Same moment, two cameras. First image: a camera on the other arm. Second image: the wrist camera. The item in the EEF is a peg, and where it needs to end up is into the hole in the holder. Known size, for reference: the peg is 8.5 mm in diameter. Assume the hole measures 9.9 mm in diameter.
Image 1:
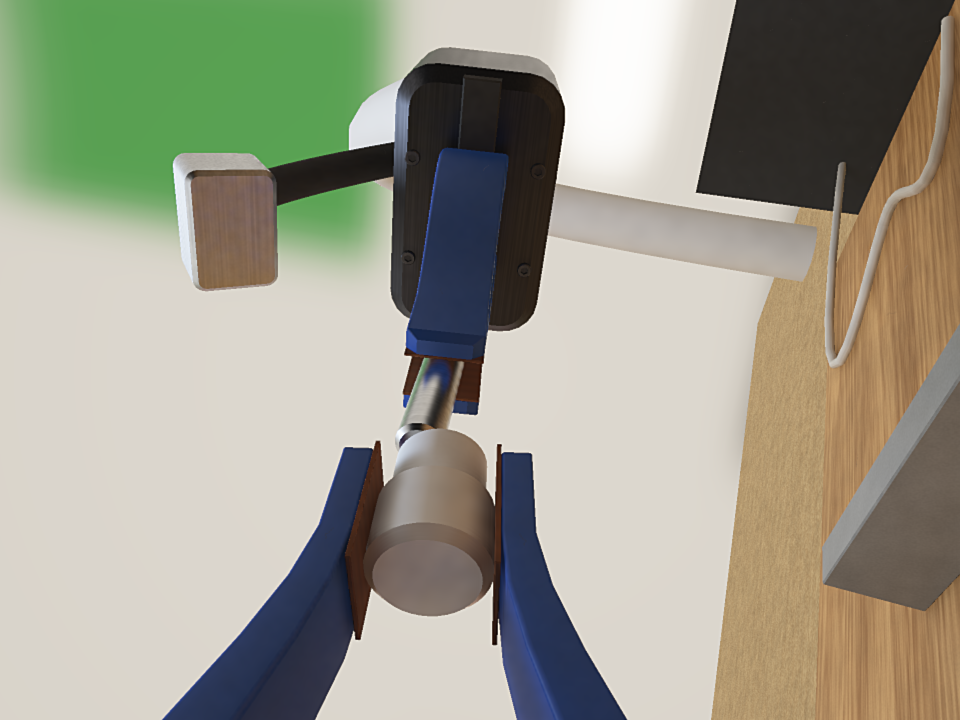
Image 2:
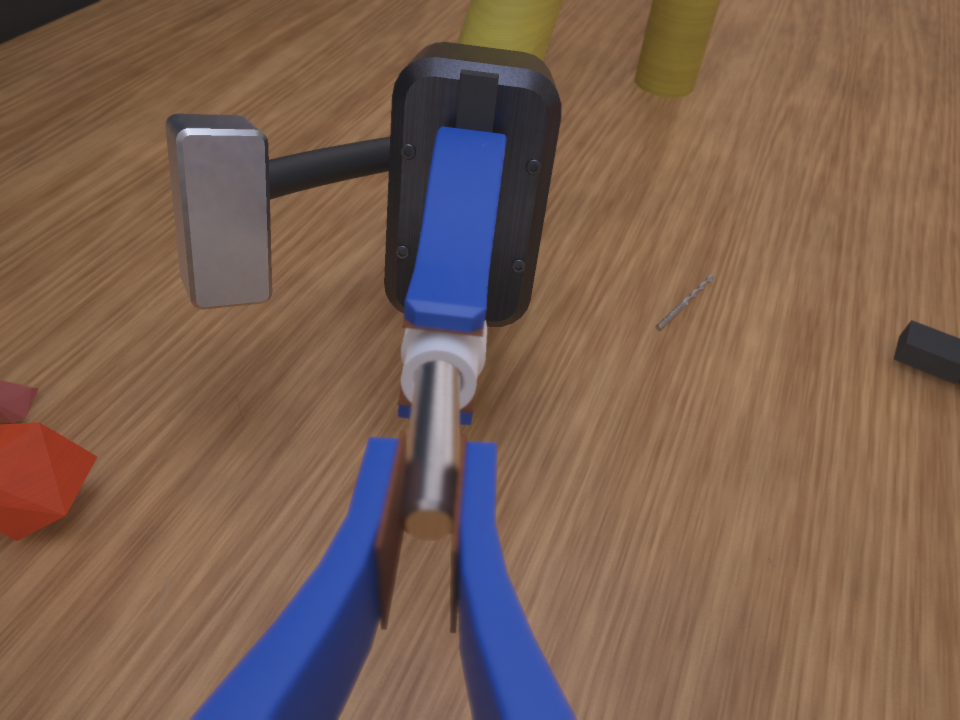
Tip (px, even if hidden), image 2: [437, 376]
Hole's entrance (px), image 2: [438, 382]
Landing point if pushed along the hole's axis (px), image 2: [439, 364]
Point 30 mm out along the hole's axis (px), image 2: [422, 483]
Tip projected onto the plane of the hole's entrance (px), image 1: [415, 463]
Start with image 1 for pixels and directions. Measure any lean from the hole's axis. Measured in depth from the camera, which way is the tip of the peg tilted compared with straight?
Toward the camera
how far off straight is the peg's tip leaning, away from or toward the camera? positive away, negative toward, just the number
-3°
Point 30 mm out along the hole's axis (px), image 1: [453, 370]
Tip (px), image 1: [418, 446]
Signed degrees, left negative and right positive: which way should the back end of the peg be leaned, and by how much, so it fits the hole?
-4°
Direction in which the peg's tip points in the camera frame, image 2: [-0.02, -0.58, 0.82]
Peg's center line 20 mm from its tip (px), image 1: [435, 389]
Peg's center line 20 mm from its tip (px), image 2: [433, 447]
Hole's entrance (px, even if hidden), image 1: [441, 465]
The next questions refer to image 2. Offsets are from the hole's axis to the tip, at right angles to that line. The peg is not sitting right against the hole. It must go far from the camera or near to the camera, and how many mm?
Far from the camera, by 4.4 mm.
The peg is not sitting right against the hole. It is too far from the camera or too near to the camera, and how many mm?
Too near to the camera, by 4.4 mm.
